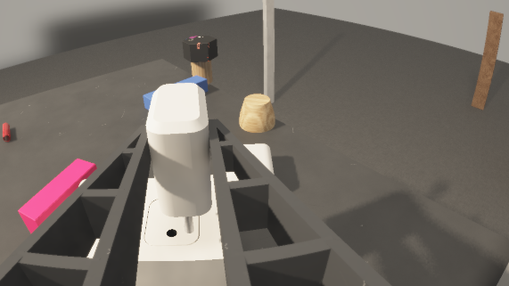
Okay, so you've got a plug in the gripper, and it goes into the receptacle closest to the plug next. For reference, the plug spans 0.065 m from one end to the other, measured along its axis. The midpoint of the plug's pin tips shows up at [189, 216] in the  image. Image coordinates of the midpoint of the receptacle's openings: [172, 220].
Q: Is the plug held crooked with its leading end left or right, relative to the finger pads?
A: Left
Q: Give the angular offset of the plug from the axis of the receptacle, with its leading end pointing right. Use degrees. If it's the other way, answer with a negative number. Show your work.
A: Leading end at [189, 216]
50 mm back along its center line: [180, 132]
If it were straight, that would be at [175, 132]
The difference has a component of 4.2 px right
At about 2.45 px/mm, that's 4.2 / 2.45 = 1.7 mm
Its upper end leans asin(1.7 / 50) = 2° that way, so its leading end points left
=> -2
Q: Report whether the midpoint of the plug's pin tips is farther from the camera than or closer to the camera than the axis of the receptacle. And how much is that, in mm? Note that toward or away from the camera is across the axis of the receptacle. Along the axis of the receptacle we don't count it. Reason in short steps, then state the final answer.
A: Leading end at [189, 216], receptacle at [172, 220]
Gap along the axis ≈ 12.4 mm
Pushed straight in, it lands at [191, 232]
Its miss has a component of 15.0 px closer to the camera
Scale that way ≈ 1.36 px/mm
Offset = 15.0 / 1.36 = 11.0 mm
=> 11.0 mm closer
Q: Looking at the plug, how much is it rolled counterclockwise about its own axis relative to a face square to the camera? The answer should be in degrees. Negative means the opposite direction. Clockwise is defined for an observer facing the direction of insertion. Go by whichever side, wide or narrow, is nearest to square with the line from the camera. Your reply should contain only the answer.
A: -4
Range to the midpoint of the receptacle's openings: 17.6 cm
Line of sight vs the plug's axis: 43 degrees
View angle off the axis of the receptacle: 43 degrees
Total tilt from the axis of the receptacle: 2 degrees
